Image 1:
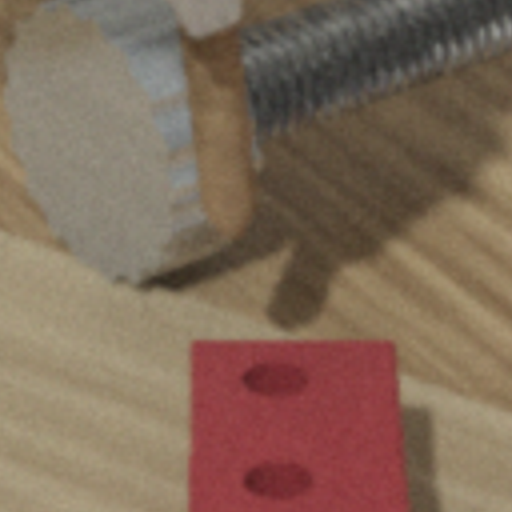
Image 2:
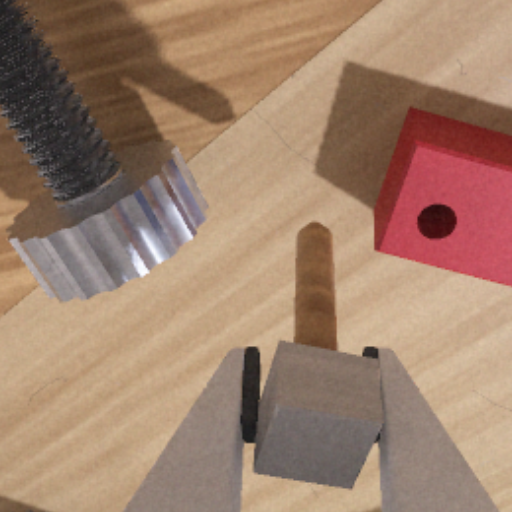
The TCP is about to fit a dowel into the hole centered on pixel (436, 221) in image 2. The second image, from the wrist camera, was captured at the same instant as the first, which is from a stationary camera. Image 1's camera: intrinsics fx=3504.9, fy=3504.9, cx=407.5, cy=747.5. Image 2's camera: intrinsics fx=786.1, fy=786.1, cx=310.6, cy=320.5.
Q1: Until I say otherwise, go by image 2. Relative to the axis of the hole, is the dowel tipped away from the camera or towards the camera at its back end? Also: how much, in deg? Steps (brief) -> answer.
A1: If it were straight, the dowel would be seen about 27° from end-on
It's seen about 34° from end-on
Its back end leans 34 - 27 = 7° away from the camera, so its tip points towards the camera
Answer: 7 degrees away
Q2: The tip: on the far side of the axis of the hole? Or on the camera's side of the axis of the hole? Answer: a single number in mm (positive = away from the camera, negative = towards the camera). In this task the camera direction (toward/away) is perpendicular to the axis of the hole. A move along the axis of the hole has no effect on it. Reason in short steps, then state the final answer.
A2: Image 2: tip at x=314, y=227, hole at x=436, y=221
Image 1: tip at x=233, y=233, hole at x=275, y=379
Let g be the gap along the axis, d the offset away from image 2's camera, and s the offset to the right in image 2
s ≈ -24.1 mm
In image 2 it looks -3.5 mm out along the axis: 0.46 g + 0.88 d + 0.14 s = -3.5
In image 1 it looks 17.9 mm out along the axis: 0.85 g - 0.18 d - 0.49 s = 17.9
Solving: g = 6.4 mm, d = -3.5 mm
Answer: -3.5
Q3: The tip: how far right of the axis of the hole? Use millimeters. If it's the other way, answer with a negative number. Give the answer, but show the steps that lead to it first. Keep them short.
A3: Tip at x=314, y=227, hole at x=436, y=221
Gap along the axis ≈ 6.4 mm
Pushed straight in, it lands at x=316, y=212
Its miss has a component of 120.1 px left
Scale that way ≈ 4.98 px/mm
Offset = 120.1 / 4.98 = 24.1 mm
Answer: -24.1
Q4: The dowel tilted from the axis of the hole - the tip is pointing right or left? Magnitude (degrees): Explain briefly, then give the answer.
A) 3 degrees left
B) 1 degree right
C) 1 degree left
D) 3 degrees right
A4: Tip at x=314, y=227
50 mm back along its center line: x=315, y=418
If it were straight, that would be at x=297, y=388
The difference has a component of 15.1 px right
At about 6.89 px/mm, that's 15.1 / 6.89 = 2.2 mm
Its back end leans asin(2.2 / 50) = 3° that way, so its tip points left
Answer: A
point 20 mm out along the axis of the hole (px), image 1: x=275, y=231
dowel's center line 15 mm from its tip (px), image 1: x=220, y=129
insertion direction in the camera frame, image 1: [-0.03, 0.79, 0.61]
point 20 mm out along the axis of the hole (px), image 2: x=445, y=272
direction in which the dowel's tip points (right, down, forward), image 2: [0.00, -0.65, 0.76]
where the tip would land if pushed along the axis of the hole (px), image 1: x=233, y=278
